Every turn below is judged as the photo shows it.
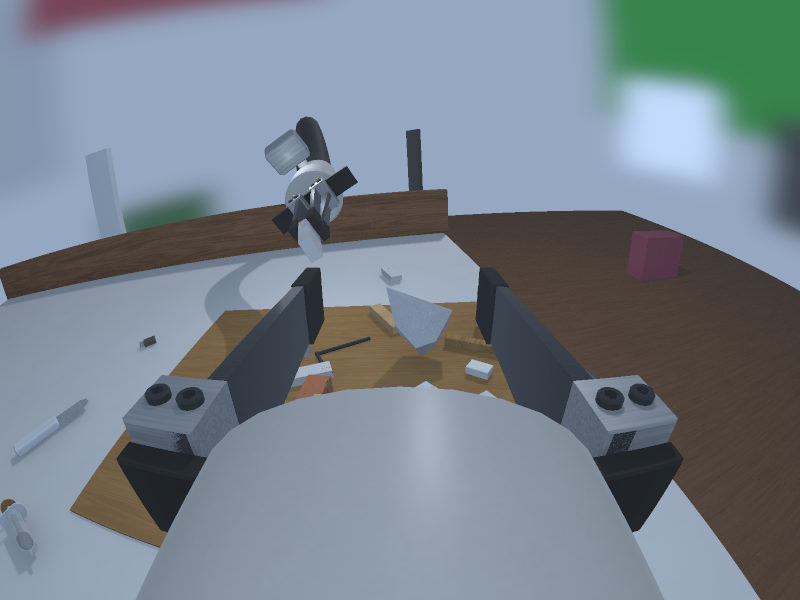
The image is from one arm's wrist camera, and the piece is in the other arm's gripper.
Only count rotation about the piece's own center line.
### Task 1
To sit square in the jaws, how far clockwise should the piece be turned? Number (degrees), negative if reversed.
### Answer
-5
